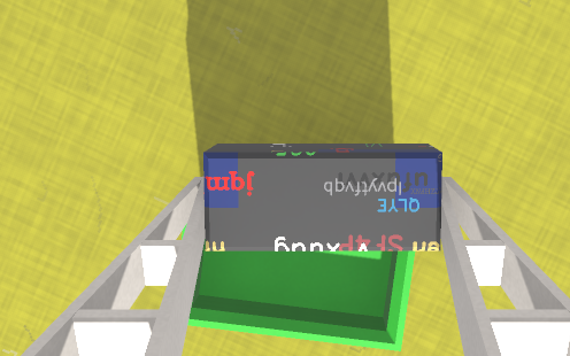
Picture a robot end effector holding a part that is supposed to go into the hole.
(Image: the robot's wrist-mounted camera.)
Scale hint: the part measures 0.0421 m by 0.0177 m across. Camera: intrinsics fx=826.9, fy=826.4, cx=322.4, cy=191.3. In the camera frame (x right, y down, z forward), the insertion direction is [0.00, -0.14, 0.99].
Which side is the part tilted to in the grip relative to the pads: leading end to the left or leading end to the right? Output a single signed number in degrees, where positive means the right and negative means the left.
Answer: 0

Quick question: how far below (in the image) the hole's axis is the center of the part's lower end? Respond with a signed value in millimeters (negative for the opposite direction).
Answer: -21.2

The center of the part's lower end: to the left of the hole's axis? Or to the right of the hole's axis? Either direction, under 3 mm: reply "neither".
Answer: right

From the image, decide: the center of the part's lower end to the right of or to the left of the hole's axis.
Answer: right

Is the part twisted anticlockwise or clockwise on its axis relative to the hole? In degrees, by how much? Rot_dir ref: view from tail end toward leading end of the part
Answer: anticlockwise, 7°

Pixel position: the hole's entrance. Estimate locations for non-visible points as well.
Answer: (294, 280)

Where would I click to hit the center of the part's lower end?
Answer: (322, 186)

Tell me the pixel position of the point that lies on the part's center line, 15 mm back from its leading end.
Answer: (322, 197)

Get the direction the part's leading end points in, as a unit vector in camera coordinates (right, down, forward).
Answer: [0.00, -0.14, 0.99]

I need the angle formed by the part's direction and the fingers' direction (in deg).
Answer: 21°

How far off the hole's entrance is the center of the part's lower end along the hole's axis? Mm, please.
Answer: Unclear from nearly end-on: probably 1 to 20 mm. A side view would settle it.

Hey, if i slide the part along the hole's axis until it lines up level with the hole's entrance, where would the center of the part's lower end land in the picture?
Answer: (322, 182)

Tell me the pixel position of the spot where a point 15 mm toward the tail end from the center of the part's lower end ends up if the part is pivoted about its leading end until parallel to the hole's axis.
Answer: (322, 197)

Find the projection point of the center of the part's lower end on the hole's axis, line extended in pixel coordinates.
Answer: (293, 288)

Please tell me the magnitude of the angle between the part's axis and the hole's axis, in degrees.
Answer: 0°
